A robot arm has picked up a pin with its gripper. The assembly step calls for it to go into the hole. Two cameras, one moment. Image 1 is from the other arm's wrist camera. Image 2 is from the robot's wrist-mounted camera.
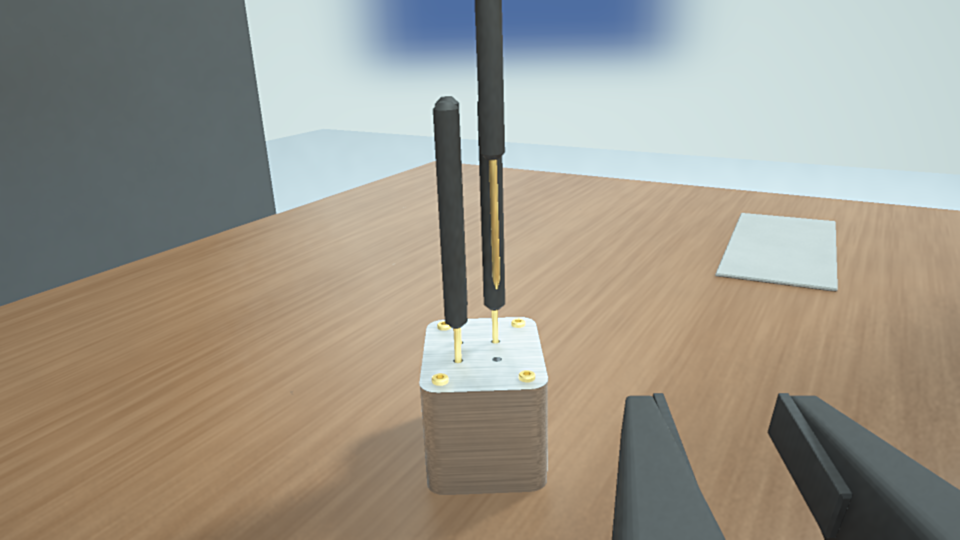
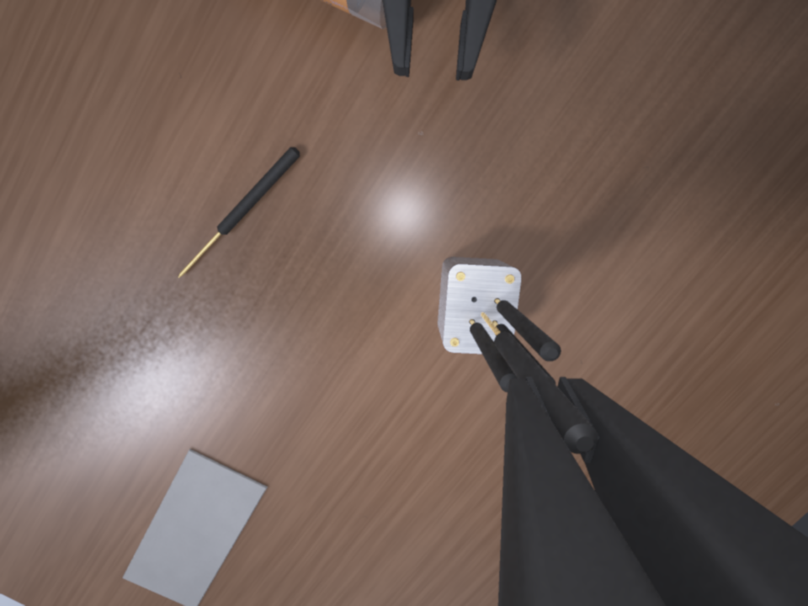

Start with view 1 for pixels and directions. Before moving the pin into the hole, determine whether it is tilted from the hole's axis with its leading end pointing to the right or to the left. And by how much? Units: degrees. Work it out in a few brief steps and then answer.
Leading end at (496, 288)
50 mm back along its center line: (491, 100)
If it were straight, that would be at (491, 100)
The difference has a component of 0.8 px to the left
At about 4.08 px/mm, that's 0.8 / 4.08 = 0.2 mm
Its tail end leans asin(0.2 / 50) = 0° that way
=> 0°
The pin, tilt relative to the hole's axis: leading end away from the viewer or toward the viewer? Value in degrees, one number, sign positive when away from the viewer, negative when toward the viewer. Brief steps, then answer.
Leading end at (496, 288)
50 mm back along its center line: (491, 100)
If it were straight, that would be at (491, 100)
The difference has a component of 0.0 px away from the viewer
At about 0.48 px/mm, that's 0.0 / 0.48 = 0.0 mm
Its tail end leans asin(0.0 / 50) = 0° that way
=> 0
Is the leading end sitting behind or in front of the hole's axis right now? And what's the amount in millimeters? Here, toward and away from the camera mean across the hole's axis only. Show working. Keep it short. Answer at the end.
View 1: leading end at (496, 288), hole at (497, 359)
View 2: leading end at (481, 312), hole at (474, 299)
Let g be the gap along the axis, d the offset away from view 1's camera, and s the offset to the right in view 1
s ≈ 0.4 mm
In view 1 it looks 19.0 mm out along the axis: 0.88 g + 0.48 d = 19.0
In view 2 it looks -1.0 mm across the axis (right is positive): -0.7 d - 0.71 s = -1.0
Solving: g = 21.0 mm, d = 1.0 mm
=> behind, 1.0 mm
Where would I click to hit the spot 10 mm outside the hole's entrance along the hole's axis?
(496, 327)
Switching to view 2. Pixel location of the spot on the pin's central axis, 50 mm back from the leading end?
(514, 354)
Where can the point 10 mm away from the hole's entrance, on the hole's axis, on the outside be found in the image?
(478, 304)
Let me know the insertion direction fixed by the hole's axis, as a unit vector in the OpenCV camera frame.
[0.00, -0.23, 0.97]
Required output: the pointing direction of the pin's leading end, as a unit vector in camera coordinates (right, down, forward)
[0.00, -0.23, 0.97]
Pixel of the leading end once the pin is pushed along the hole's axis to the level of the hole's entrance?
(473, 301)
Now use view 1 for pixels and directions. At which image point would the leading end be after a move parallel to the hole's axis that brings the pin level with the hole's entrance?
(498, 357)
